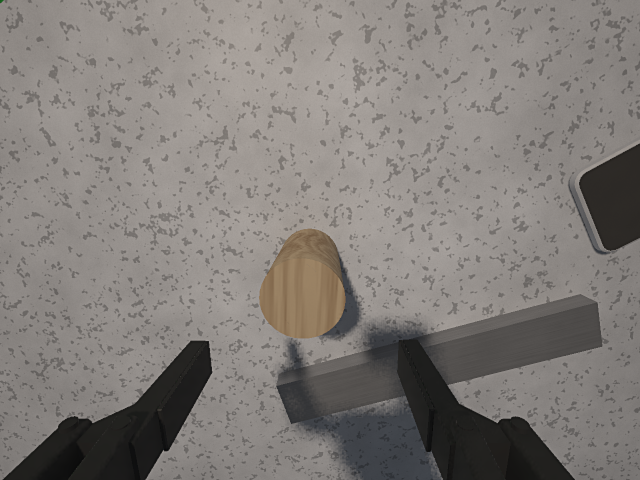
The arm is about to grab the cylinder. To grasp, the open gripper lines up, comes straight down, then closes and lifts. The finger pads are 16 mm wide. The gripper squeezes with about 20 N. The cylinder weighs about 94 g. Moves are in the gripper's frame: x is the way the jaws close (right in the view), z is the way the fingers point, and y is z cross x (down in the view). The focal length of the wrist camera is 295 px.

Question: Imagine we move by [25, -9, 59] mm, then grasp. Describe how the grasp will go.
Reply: A finger hits the cylinder on the way in.

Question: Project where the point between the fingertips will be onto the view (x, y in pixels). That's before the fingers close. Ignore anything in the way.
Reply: [350, 287]

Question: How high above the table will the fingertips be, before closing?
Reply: 64 mm

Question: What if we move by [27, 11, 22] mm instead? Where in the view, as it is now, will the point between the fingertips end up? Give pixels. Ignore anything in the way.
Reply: [359, 348]

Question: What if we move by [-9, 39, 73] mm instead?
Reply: [299, 342]

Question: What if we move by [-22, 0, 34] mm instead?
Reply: [269, 319]

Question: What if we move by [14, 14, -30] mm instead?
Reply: [338, 441]
